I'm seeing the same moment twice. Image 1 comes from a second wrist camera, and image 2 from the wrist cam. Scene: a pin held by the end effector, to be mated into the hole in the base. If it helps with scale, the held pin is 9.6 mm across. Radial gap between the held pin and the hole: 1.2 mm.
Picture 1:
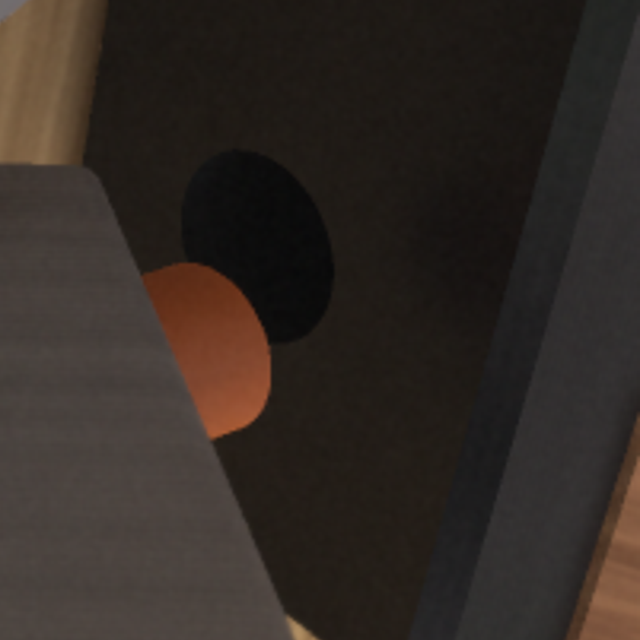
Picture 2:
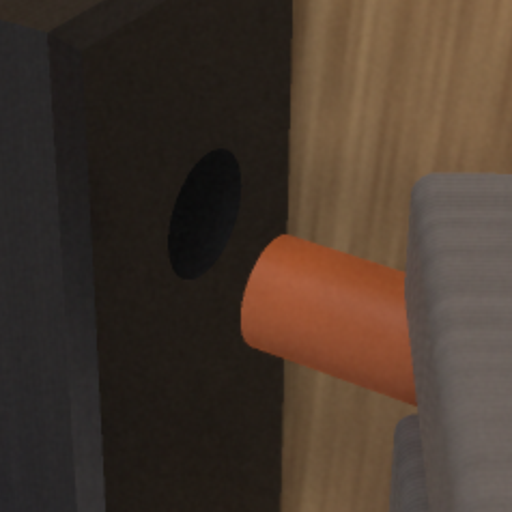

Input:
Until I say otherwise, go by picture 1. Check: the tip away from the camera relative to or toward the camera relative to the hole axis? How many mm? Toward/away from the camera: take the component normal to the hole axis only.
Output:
Toward, 5 mm

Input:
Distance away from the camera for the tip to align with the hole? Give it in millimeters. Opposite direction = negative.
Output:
+5
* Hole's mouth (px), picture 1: (254, 247)
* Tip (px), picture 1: (204, 346)
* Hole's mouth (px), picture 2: (205, 214)
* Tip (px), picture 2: (271, 290)
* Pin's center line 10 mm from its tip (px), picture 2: (381, 328)
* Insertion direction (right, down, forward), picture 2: [-0.86, -0.27, 0.43]
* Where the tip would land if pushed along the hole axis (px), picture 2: (162, 253)
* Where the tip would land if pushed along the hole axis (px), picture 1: (343, 297)

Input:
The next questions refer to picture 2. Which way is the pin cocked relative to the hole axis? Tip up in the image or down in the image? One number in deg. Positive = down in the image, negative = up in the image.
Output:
0
